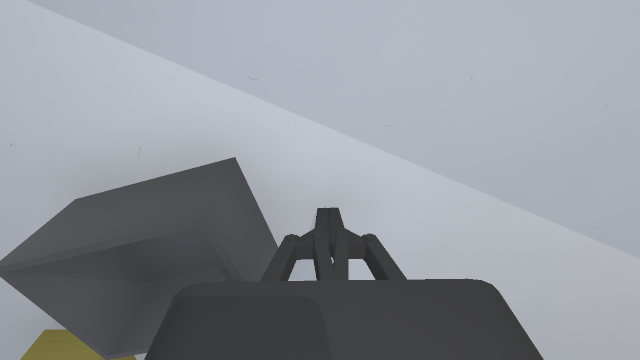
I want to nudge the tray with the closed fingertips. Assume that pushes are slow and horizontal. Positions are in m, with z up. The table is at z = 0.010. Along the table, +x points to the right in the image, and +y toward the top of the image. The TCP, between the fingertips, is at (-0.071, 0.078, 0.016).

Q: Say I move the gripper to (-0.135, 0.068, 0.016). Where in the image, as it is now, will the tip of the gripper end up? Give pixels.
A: (230, 228)

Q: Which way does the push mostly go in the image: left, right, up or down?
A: left

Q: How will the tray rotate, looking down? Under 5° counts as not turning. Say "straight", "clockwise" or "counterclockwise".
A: straight

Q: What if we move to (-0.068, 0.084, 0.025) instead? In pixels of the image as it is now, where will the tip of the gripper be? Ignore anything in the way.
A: (333, 215)

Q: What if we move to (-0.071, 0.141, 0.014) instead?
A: (329, 117)

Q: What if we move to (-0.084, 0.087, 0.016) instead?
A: (308, 203)

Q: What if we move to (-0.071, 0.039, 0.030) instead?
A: (328, 274)
